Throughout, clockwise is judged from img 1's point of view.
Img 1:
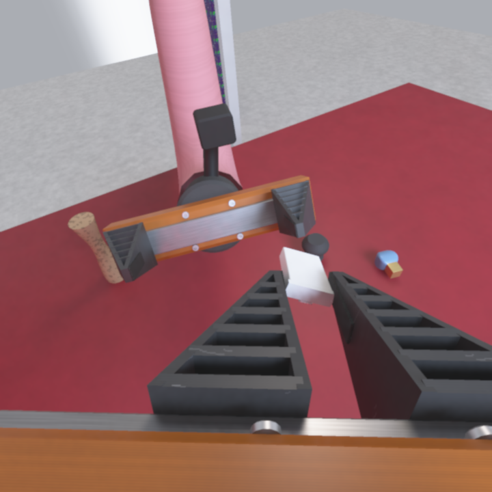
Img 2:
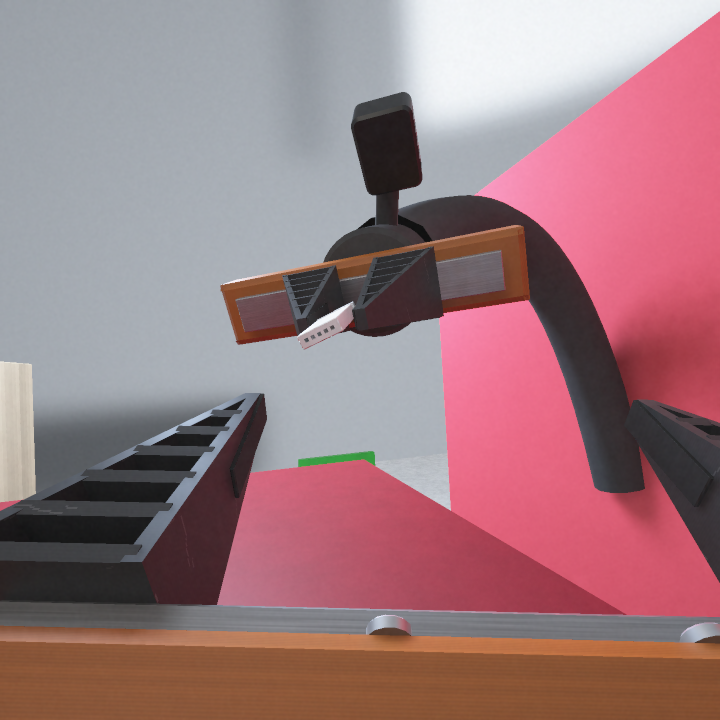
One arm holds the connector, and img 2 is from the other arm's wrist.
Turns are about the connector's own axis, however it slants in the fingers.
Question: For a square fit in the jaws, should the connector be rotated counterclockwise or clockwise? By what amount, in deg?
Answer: counterclockwise, 16°
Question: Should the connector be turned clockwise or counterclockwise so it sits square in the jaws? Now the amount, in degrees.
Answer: counterclockwise, 16°
